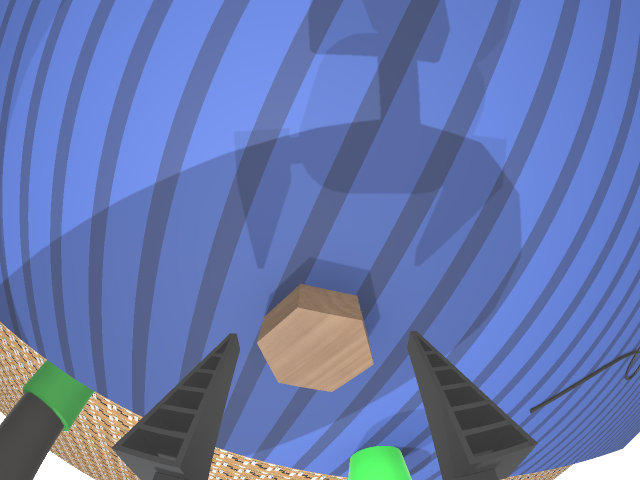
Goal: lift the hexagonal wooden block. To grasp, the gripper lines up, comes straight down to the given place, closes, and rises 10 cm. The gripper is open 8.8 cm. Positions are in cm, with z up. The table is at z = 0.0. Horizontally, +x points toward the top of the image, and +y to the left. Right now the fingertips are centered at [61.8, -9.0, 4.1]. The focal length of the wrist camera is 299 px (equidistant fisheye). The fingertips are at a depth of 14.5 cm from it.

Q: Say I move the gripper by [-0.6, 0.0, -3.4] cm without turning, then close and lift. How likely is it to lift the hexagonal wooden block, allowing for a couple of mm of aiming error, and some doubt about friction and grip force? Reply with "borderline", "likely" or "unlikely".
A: borderline

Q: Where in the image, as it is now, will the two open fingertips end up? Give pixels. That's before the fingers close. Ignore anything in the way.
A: [251, 313] and [393, 312]

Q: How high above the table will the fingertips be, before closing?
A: 0.7 cm

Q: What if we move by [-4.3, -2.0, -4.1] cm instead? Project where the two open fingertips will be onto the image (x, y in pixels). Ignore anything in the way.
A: [288, 352] and [412, 348]

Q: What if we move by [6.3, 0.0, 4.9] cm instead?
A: [170, 280] and [480, 276]

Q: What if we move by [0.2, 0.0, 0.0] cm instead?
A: [238, 338] and [409, 336]
